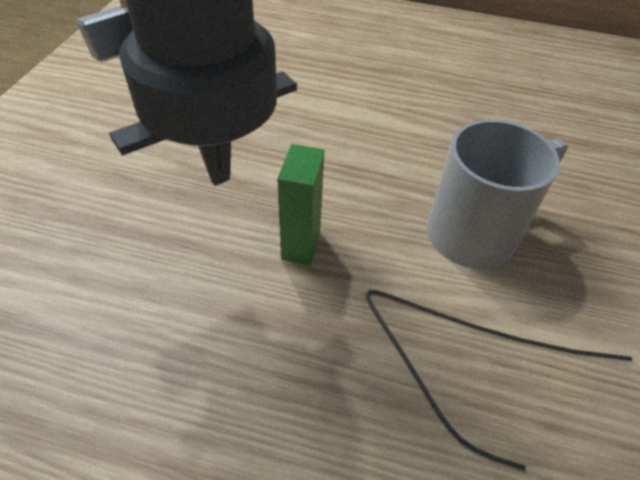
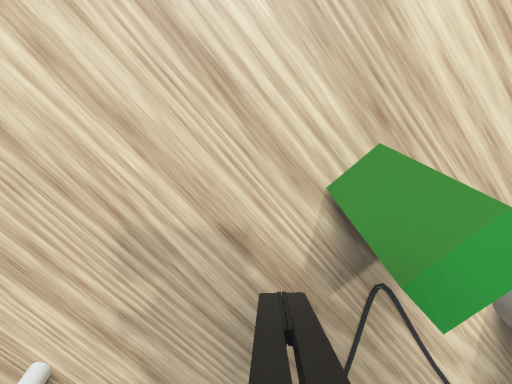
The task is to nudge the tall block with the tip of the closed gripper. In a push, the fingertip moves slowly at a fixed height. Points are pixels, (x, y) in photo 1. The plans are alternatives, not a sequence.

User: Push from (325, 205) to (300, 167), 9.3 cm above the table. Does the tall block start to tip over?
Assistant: Yes

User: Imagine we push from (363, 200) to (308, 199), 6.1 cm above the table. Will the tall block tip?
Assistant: Yes
